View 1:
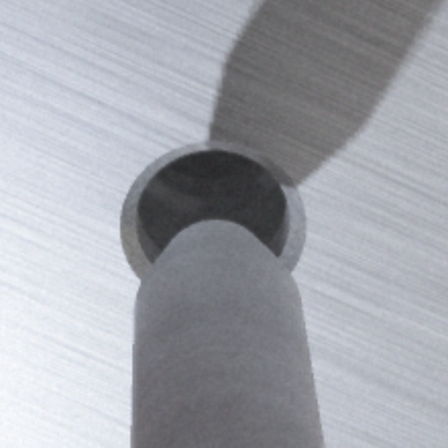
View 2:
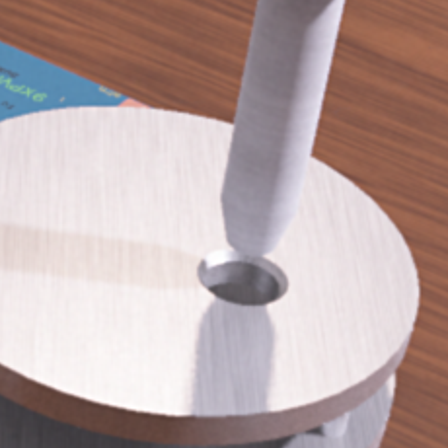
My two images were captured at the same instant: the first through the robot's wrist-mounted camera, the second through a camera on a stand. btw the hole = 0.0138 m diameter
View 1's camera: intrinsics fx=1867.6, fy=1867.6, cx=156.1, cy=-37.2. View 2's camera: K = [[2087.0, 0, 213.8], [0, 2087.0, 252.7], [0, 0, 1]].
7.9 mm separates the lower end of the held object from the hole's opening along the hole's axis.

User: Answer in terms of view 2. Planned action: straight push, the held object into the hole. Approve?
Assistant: Yes. It's lined up and straight, so push it straight in.
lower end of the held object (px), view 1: (215, 268)
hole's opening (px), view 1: (213, 228)
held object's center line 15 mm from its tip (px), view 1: (220, 355)
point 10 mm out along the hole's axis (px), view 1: (215, 278)
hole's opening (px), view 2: (242, 277)
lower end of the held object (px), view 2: (250, 241)
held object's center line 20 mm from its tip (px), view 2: (270, 144)
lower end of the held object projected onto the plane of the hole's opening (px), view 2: (243, 277)
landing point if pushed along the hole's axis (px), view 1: (213, 229)
